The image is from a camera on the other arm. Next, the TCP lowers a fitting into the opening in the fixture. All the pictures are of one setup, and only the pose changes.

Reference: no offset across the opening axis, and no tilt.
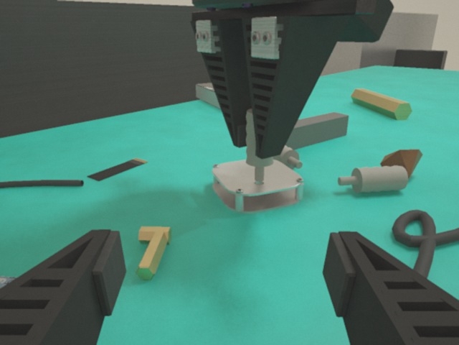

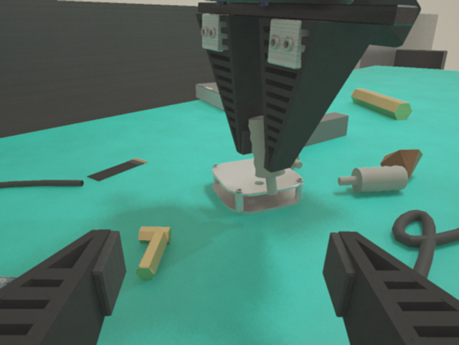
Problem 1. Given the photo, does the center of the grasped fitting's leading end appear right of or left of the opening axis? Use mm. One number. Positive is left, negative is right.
-8.2
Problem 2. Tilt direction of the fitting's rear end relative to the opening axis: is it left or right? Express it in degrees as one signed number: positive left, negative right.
8
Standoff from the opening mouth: 2.9 mm

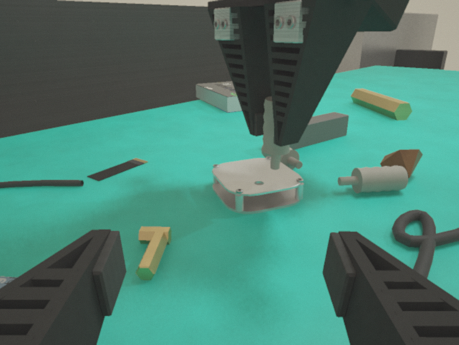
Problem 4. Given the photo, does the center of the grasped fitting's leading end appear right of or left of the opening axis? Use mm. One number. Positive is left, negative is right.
-9.6
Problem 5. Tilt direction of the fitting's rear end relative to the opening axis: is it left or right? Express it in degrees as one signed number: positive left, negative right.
-1
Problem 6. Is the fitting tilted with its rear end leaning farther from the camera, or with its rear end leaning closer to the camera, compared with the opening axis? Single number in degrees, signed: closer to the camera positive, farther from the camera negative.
2
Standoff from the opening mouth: 8.6 mm

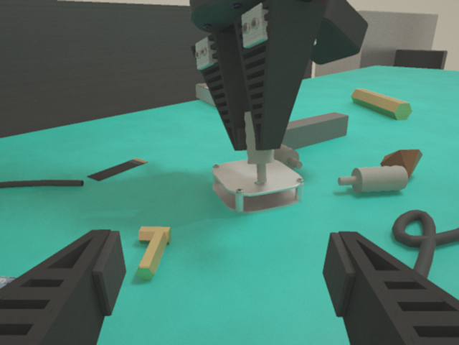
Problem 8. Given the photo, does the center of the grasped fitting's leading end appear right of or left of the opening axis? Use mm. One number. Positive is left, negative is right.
-1.9
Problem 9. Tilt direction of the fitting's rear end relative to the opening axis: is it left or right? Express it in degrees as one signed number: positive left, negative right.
5
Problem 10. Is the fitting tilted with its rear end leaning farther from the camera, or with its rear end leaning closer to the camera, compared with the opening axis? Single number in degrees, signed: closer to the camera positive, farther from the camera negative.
-17
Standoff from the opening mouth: 1.0 mm

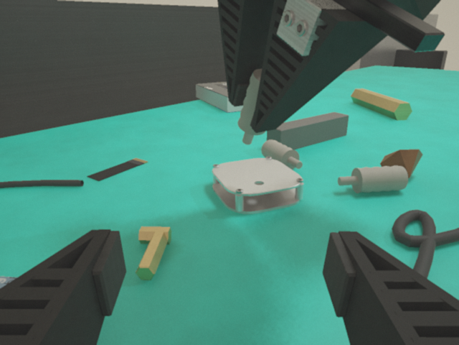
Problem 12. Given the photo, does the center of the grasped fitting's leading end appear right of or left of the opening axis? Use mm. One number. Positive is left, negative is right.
8.1
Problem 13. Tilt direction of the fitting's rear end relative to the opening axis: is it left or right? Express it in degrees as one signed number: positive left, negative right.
-15
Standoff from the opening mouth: 27.8 mm

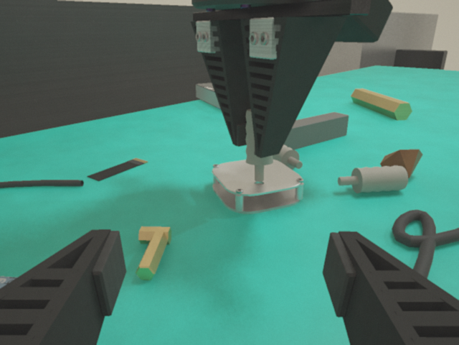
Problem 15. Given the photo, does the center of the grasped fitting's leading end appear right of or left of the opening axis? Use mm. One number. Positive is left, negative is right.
0.1
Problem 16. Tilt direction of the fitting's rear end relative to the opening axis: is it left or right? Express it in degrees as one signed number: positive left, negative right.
0
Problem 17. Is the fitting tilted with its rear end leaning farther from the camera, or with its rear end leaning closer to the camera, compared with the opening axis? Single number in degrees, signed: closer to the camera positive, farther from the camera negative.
-6
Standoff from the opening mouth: 1.9 mm

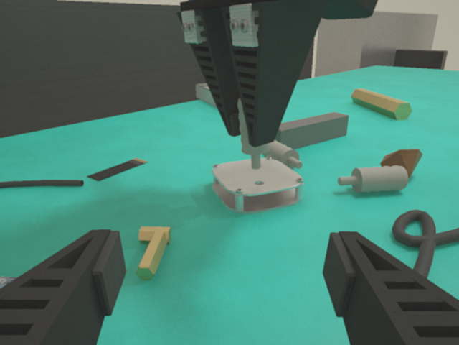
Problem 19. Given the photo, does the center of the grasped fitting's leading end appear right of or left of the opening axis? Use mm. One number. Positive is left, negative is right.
2.0
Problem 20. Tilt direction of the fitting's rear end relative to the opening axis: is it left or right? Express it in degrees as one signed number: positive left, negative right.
4
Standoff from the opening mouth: 9.5 mm

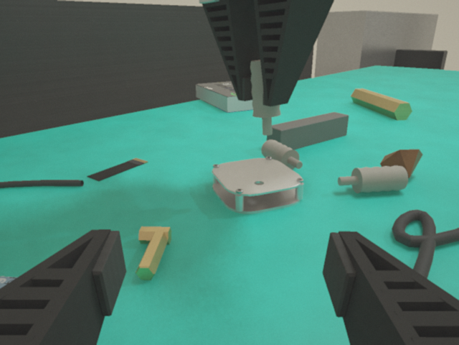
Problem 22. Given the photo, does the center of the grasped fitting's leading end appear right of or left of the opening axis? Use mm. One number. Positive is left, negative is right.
-4.3
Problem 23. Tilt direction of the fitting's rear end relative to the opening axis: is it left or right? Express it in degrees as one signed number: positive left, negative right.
4
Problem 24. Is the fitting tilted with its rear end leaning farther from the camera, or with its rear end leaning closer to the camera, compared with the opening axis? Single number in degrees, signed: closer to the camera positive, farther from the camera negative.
-2
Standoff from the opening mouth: 29.8 mm
